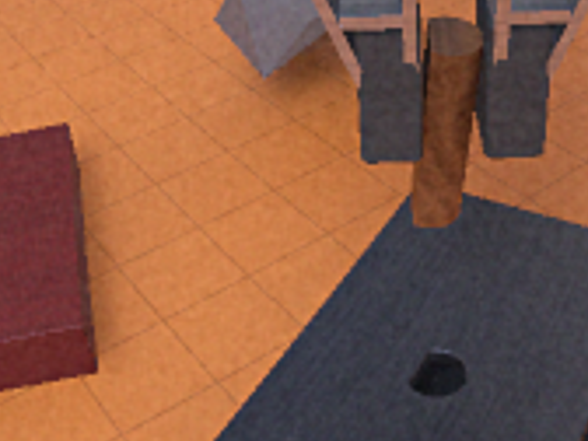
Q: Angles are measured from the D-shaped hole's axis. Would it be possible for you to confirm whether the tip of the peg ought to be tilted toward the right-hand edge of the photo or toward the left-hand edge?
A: It ought to be tilted toward the right-hand edge.
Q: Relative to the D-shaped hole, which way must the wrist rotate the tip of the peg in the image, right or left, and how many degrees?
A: Right, 5 degrees
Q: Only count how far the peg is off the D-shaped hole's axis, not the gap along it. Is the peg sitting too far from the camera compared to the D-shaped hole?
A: Yes
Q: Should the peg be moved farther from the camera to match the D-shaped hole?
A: No
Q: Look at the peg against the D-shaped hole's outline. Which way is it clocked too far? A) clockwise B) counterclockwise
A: B
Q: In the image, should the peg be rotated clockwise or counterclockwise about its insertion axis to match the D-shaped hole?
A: clockwise
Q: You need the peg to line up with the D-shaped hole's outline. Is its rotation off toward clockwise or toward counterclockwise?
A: It's off toward counterclockwise.
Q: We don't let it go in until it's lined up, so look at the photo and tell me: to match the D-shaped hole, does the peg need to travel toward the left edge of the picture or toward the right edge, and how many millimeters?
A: Toward the right edge, 1 mm
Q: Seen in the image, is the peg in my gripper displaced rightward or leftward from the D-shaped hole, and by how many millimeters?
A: Leftward, 1 mm
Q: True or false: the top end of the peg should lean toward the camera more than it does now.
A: False
